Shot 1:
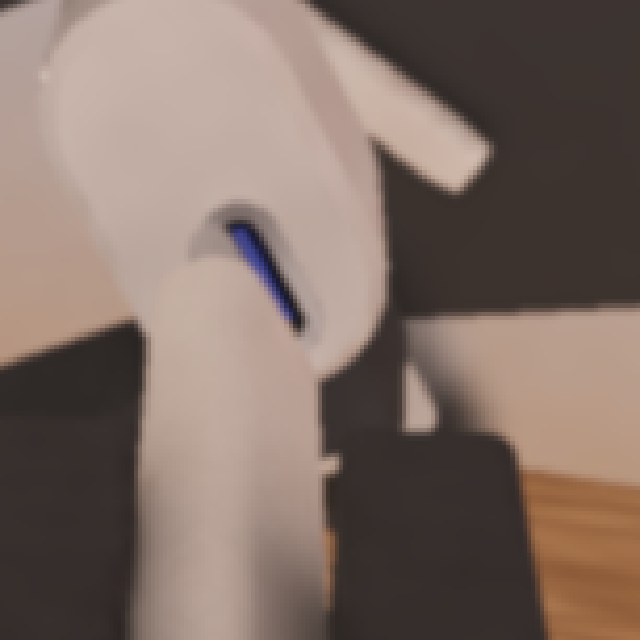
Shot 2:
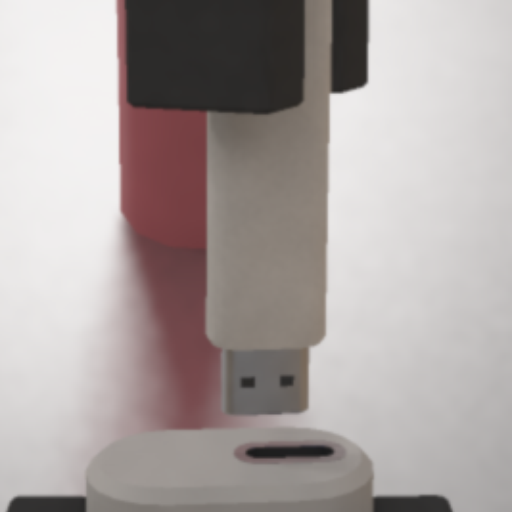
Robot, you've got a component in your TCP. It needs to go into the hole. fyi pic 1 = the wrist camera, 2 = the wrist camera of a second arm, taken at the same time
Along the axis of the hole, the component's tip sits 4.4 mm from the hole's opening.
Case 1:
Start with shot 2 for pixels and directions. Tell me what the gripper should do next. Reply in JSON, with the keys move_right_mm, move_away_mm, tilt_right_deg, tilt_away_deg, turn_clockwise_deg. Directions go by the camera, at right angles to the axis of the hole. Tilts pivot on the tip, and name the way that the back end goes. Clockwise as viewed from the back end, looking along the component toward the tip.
{"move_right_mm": 2.4, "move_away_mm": 0.6, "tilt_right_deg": 0, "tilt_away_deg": -1, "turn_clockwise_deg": 3}
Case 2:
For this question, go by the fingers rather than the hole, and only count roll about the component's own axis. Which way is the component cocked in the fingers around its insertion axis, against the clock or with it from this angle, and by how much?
Against the clock, 32°
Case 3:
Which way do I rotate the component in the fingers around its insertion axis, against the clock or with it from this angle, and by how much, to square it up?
With the clock, 32°
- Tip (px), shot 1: (236, 283)
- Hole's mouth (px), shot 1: (261, 281)
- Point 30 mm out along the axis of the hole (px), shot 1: (257, 561)
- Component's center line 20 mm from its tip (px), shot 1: (233, 464)
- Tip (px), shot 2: (265, 410)
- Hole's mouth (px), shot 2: (290, 452)
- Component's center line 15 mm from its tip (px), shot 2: (266, 256)
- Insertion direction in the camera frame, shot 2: [0.00, 0.99, 0.15]
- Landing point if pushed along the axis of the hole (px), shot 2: (264, 454)
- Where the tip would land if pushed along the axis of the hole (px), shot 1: (237, 250)
